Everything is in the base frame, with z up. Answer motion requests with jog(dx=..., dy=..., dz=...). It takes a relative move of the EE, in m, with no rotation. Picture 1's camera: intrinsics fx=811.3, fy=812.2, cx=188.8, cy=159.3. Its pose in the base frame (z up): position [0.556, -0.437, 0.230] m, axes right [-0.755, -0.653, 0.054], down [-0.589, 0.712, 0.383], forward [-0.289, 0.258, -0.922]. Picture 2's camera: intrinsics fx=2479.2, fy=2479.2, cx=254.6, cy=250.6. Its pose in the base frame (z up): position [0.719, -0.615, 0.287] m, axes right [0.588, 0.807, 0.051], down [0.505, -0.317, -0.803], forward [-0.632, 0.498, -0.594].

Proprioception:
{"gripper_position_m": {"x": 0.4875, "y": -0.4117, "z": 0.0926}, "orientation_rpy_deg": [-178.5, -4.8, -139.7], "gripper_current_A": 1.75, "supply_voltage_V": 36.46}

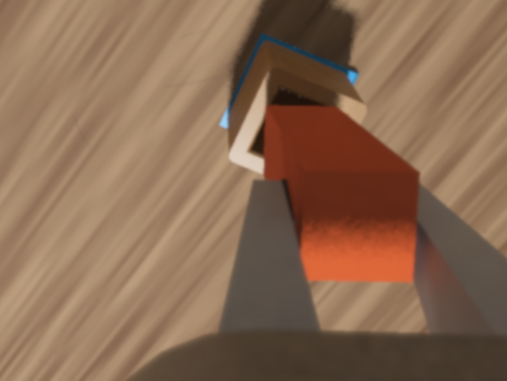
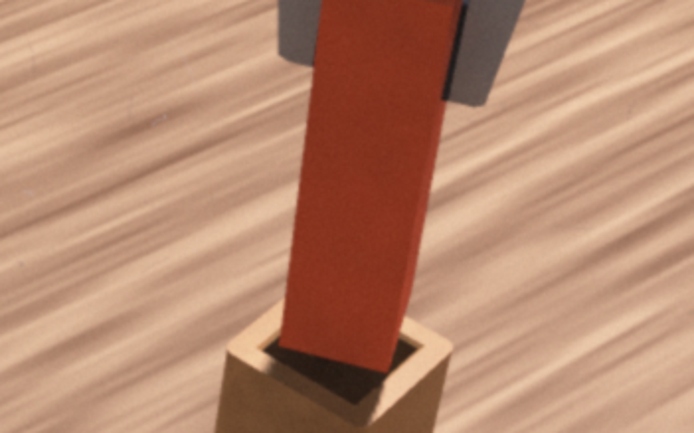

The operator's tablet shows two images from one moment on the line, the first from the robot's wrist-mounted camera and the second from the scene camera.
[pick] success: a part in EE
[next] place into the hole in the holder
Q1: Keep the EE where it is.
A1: jog(dx=0.0000, dy=0.0000, dz=0.0000)

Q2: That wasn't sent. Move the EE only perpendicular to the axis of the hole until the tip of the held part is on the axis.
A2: jog(dx=0.0000, dy=0.0001, dz=0.0000)

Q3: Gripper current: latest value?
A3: 1.75 A
